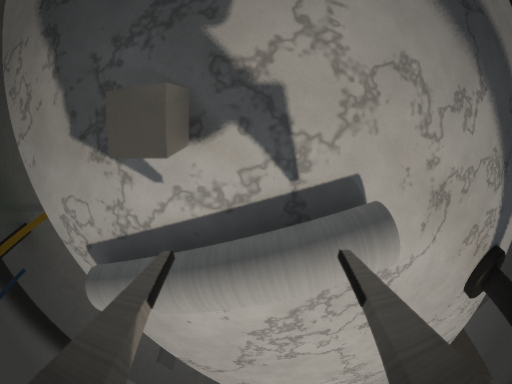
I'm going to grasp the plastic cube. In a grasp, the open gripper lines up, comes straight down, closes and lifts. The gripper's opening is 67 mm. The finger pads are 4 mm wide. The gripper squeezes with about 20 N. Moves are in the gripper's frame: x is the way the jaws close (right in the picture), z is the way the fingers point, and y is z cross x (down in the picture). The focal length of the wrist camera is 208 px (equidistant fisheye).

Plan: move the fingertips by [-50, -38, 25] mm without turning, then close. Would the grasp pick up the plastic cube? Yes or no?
Yes

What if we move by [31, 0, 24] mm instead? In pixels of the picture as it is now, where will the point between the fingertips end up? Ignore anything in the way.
[317, 223]

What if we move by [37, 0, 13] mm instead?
[335, 234]
